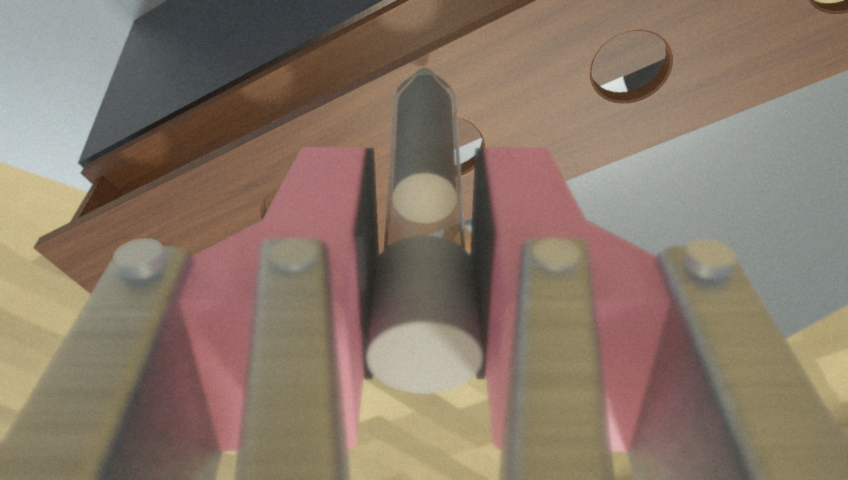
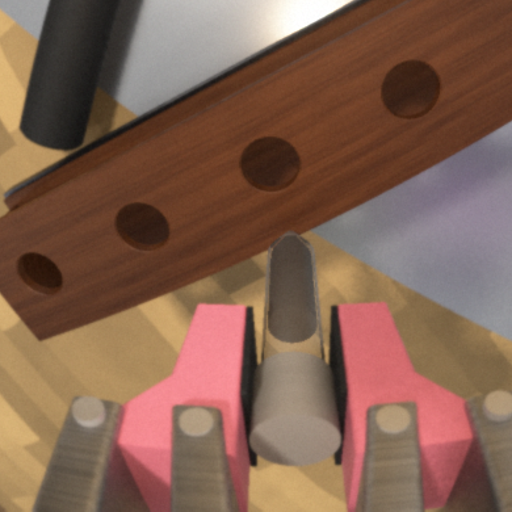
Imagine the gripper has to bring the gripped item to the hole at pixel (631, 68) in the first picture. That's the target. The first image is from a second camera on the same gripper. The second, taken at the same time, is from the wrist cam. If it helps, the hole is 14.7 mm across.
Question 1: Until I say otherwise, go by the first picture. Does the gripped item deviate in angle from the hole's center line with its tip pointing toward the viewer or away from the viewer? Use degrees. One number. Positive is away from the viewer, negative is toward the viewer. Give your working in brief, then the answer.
If it were straight, the gripped item would be seen about 29° from end-on
It's seen about 29° from end-on
Its tail end leans 29 - 29 = 0°
Answer: 0
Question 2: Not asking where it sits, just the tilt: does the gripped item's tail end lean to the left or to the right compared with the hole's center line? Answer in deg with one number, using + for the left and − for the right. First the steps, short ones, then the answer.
Tip at [424, 74]
50 mm back along its center line: [424, 259]
If it were straight, that would be at [420, 257]
The difference has a component of 3.2 px to the right
At about 7.24 px/mm, that's 3.2 / 7.24 = 0.4 mm
Its tail end leans asin(0.4 / 50) = 0° that way
Answer: 0
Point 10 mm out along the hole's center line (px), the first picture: [642, 95]
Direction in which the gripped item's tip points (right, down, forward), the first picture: [0.00, -0.68, 0.74]
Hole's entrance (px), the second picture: [142, 228]
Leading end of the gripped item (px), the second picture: [290, 235]
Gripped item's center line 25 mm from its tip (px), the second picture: [291, 290]
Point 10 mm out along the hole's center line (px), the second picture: [132, 247]
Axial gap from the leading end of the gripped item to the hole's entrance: 2.4 mm
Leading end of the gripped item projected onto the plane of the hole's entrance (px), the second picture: [290, 230]
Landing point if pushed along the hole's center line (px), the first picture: [424, 67]
